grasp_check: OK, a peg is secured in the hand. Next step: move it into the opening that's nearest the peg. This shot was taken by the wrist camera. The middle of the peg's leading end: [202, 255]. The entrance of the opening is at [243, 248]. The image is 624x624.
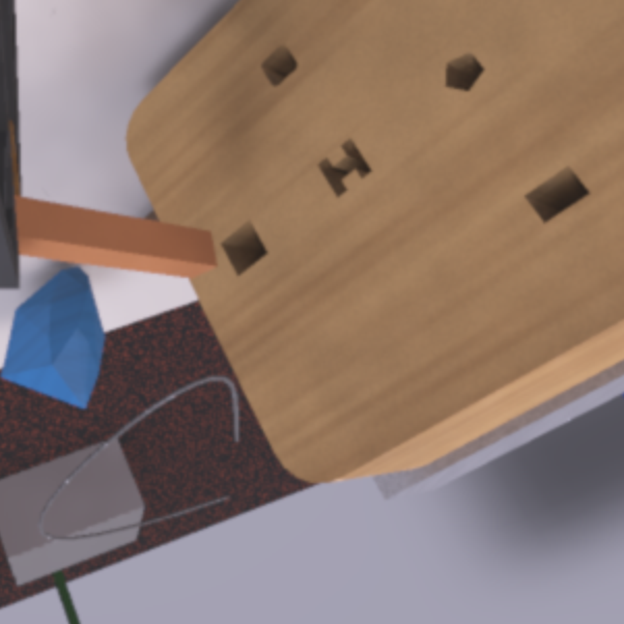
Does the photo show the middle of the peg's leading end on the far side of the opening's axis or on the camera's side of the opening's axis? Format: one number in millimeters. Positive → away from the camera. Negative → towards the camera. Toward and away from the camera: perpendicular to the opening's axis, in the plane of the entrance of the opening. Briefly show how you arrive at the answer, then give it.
Tip at [202, 255], opening at [243, 248]
Gap along the axis ≈ 9.8 mm
Pushed straight in, it lands at [229, 259]
Its miss has a component of 11.8 px away from the camera
Scale that way ≈ 3.77 px/mm
Offset = 11.8 / 3.77 = 3.1 mm
So: 3.1

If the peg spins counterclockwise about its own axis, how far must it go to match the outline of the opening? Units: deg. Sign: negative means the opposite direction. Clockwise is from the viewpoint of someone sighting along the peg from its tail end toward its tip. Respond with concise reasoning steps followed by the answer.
Across its tip, its midline runs from [200, 240] to [205, 270]
Matched to the opening, that would run from [197, 242] to [208, 268]
So it's rolled about 16° clockwise
So: 16

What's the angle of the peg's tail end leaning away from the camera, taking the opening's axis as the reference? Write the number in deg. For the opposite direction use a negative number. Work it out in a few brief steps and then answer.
If it were straight, the peg would be seen about 37° from end-on
It's seen about 46° from end-on
Its tail end leans 46 - 37 = 9° away from the camera, so its tip points towards the camera
So: 9
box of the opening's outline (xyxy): [220, 219, 268, 276]
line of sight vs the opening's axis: 35°
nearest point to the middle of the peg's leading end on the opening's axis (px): [217, 243]
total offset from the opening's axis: 4.3 mm
